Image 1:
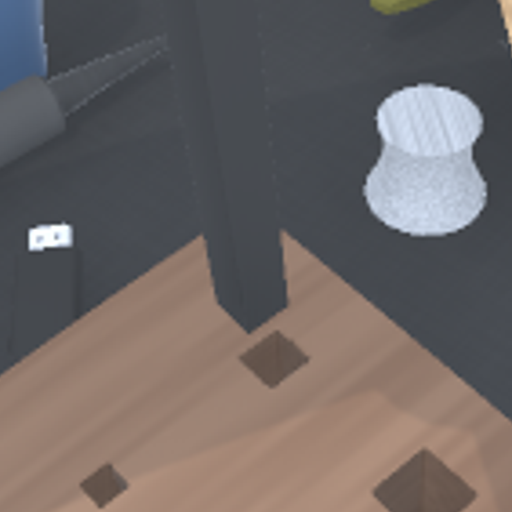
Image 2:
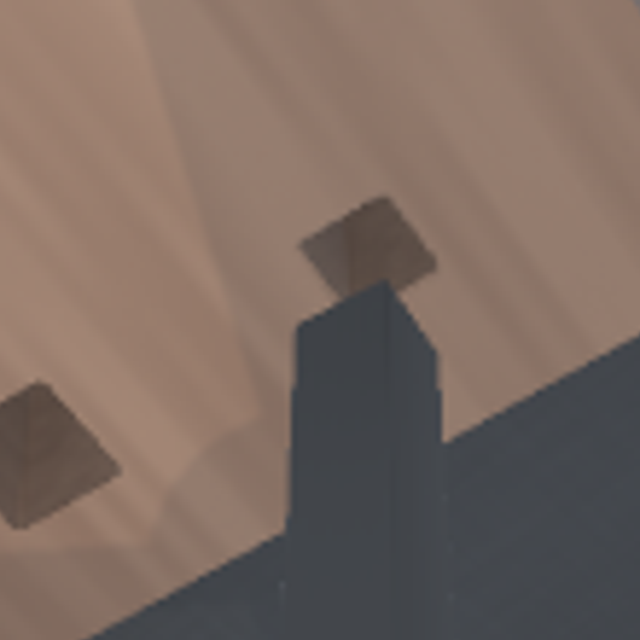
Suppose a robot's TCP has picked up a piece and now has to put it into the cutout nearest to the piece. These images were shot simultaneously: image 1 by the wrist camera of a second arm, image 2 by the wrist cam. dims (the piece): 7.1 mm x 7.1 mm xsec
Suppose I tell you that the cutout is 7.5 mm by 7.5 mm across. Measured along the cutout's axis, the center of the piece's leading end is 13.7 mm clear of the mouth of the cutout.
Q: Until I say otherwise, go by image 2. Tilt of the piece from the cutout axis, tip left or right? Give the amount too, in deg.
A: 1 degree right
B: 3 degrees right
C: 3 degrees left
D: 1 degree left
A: B
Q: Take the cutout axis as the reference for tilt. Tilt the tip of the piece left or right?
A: Left
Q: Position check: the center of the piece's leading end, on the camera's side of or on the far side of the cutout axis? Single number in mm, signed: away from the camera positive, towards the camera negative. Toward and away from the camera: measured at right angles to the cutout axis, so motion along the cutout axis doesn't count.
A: -2.1
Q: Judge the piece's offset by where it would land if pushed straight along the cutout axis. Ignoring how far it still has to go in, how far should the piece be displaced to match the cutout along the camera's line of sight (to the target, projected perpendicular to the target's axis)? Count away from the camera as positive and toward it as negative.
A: +2.1 mm
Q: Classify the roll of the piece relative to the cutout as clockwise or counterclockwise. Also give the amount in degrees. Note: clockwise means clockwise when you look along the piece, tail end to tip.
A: clockwise, 1 degree
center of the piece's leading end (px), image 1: (252, 305)
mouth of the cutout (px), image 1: (273, 357)
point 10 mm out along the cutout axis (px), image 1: (268, 314)
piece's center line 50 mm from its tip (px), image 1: (210, 21)
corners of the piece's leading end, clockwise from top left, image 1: (215, 304), (256, 275), (290, 306), (248, 336)
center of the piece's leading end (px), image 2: (367, 338)
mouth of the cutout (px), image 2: (369, 259)
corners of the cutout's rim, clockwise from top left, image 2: (297, 247), (385, 195), (440, 270), (353, 320)
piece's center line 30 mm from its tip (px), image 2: (369, 628)
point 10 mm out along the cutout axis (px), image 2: (376, 333)
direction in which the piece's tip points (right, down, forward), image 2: [-0.07, -0.51, 0.86]
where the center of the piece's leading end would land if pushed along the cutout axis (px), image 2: (357, 235)
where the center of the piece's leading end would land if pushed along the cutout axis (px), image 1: (260, 363)
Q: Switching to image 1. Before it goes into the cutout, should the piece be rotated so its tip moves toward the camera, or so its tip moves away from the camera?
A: It should be rotated so its tip moves toward the camera.
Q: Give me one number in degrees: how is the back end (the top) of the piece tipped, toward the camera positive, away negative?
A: +3°
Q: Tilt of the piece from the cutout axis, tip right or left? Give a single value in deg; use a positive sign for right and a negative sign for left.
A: 1
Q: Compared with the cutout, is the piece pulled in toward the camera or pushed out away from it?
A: Pulled in
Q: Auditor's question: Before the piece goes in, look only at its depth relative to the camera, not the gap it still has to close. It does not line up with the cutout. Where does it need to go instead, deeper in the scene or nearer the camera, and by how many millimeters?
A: Deeper in the scene, 0.9 mm
